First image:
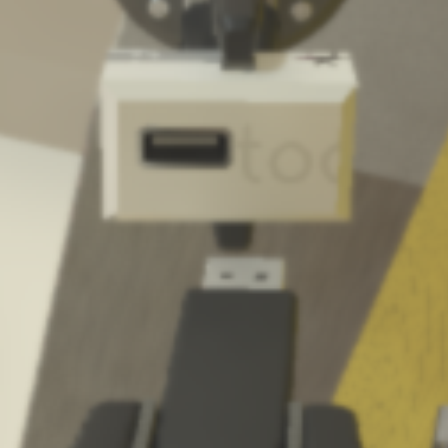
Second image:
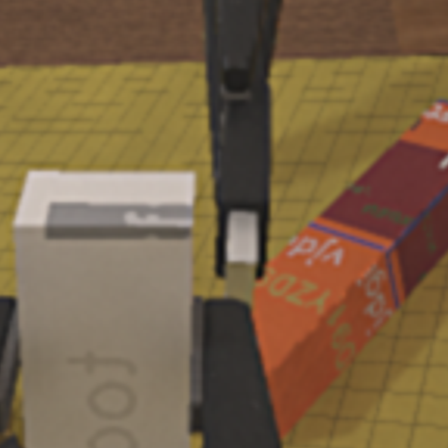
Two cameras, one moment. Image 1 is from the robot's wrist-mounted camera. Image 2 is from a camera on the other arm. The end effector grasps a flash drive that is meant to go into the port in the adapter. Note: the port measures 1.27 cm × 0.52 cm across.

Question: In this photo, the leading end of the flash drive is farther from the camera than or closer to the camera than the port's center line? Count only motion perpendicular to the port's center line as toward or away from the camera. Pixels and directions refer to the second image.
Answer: Farther

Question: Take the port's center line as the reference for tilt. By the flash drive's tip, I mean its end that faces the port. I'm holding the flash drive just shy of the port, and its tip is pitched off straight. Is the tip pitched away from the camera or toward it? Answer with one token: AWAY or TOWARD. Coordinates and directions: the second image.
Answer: AWAY

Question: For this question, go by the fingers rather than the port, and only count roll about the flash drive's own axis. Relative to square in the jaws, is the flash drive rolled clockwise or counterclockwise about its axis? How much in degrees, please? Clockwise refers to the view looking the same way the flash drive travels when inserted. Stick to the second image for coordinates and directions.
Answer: 0 degrees

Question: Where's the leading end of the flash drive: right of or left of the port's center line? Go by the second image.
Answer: Right

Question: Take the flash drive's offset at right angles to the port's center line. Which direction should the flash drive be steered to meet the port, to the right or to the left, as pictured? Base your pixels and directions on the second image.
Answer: It should be steered to the left.

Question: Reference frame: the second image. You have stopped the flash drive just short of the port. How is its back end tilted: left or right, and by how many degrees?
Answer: Right, 2°

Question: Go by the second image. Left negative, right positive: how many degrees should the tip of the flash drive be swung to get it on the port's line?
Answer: 2°
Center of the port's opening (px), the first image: (184,147)
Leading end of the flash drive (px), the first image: (246,269)
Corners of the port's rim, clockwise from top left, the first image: (142,131), (227,132), (226,163), (142,163)
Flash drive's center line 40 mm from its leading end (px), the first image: (224,429)
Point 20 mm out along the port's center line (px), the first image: (180,204)
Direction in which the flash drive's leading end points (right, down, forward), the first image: [0.00, -0.36, 0.93]
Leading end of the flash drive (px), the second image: (239,291)
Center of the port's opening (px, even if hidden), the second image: (103,237)
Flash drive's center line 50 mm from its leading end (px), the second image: (247,113)
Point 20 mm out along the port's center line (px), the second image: (114,168)
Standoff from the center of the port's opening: 0.7 mm
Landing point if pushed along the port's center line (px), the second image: (239,294)
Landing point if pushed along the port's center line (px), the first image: (246,267)

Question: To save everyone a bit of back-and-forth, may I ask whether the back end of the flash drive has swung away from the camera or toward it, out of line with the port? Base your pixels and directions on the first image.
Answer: Away

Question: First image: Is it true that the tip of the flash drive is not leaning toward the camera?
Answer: No
